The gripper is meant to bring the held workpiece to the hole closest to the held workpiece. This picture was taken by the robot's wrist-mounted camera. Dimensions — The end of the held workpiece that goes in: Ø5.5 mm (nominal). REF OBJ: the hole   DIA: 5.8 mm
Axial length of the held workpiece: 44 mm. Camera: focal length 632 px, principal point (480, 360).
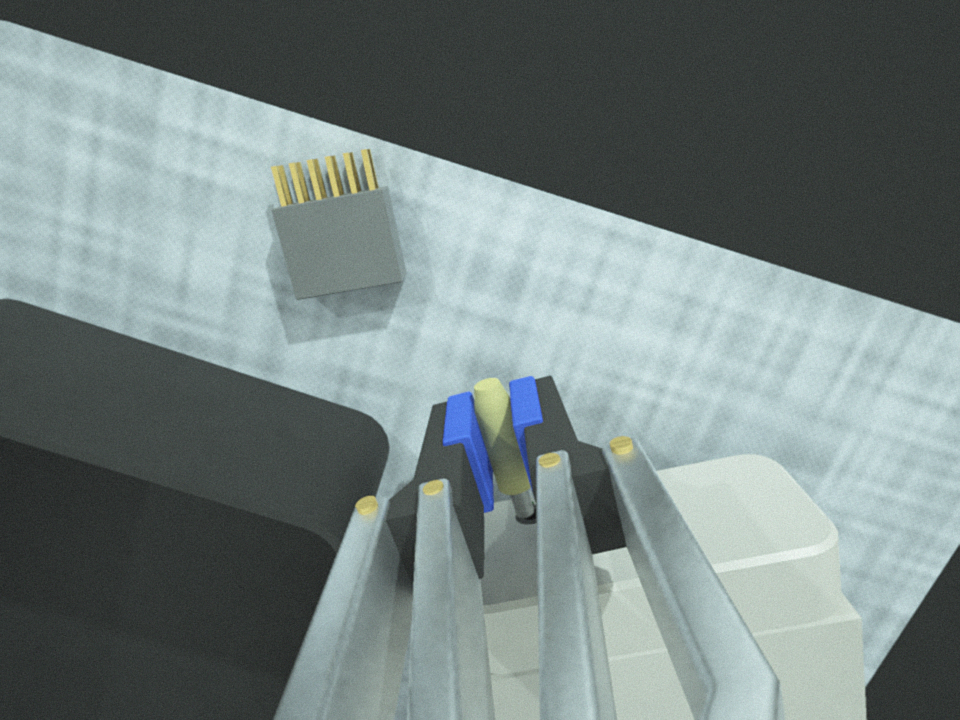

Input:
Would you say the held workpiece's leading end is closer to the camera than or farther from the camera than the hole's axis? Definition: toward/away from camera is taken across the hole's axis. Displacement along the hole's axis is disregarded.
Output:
closer

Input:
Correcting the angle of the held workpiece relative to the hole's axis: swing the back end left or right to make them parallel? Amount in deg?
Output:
3° right

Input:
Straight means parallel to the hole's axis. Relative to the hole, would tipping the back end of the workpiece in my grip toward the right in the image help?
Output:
Yes

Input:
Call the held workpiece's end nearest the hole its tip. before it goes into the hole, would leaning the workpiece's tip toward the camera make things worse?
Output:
no
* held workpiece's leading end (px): (525, 514)
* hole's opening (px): (532, 514)
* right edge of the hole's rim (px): (541, 512)
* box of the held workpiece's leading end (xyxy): [519, 509, 532, 518]
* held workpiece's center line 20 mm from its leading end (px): (508, 457)
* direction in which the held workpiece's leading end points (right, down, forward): [0.27, 0.89, 0.37]
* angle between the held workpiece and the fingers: 90°
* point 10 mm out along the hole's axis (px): (525, 485)

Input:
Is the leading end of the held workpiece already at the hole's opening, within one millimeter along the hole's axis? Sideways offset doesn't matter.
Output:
no
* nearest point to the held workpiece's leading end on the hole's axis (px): (529, 505)
